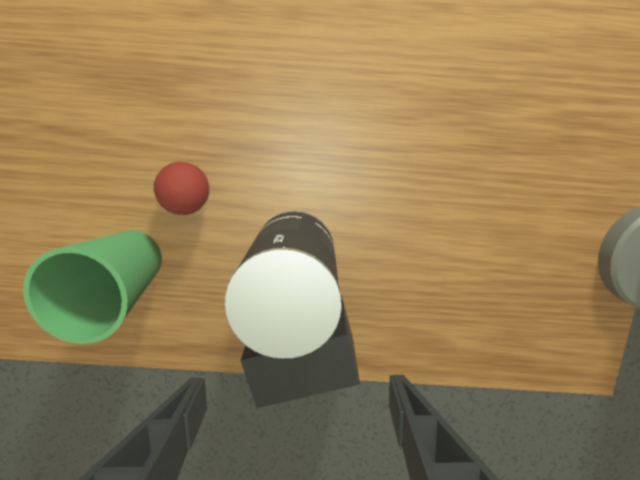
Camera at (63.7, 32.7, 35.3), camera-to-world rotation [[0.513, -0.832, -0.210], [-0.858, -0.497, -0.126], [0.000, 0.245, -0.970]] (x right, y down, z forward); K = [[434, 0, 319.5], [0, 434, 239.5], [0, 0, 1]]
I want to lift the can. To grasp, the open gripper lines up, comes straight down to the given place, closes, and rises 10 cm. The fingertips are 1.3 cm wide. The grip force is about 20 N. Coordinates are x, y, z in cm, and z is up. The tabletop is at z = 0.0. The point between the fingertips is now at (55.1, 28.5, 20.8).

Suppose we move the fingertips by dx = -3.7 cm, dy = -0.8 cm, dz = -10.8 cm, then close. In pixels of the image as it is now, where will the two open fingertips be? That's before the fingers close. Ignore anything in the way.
(233, 343) and (341, 341)

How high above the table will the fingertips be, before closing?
10.0 cm

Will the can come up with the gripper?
No.

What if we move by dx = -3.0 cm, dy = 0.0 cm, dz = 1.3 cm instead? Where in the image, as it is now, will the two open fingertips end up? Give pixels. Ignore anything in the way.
(159, 477) and (349, 474)

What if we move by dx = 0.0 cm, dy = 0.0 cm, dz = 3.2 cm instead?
(180, 453) and (404, 450)

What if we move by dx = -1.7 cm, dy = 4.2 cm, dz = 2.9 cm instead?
(35, 427) and (257, 424)

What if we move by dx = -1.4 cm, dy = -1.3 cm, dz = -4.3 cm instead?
(239, 375) and (381, 373)

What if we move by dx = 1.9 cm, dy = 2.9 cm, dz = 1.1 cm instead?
(147, 330) and (353, 327)

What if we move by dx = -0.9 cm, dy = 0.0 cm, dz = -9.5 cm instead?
(239, 311) and (355, 309)

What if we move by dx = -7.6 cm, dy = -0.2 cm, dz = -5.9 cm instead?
(173, 436) and (299, 435)
